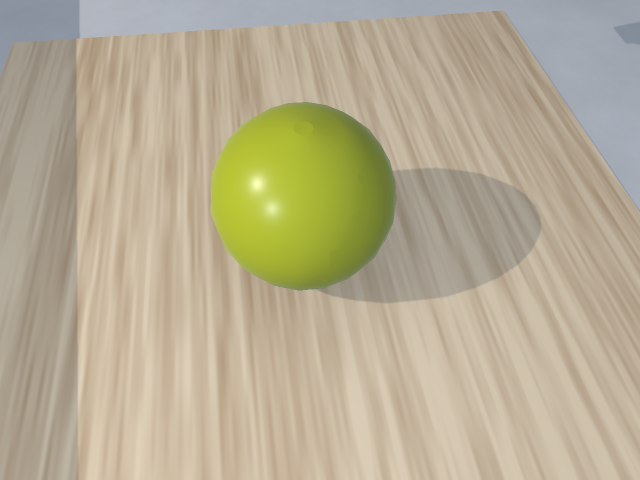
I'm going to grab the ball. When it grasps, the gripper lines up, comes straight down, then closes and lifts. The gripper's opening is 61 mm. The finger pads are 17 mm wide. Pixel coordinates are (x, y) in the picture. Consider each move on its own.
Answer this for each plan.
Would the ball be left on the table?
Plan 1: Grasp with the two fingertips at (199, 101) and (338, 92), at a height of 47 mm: Yes
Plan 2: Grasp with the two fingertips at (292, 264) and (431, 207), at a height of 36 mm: Yes
